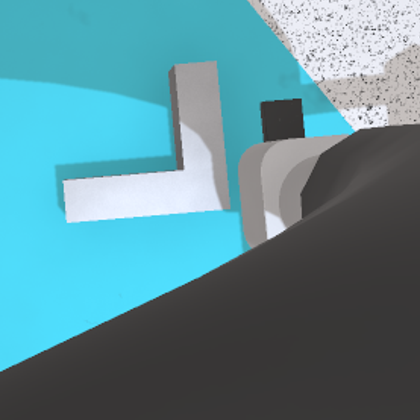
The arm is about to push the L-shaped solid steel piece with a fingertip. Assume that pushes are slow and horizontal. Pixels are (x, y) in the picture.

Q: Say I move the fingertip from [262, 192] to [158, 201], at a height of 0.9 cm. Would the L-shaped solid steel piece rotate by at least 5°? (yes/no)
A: yes
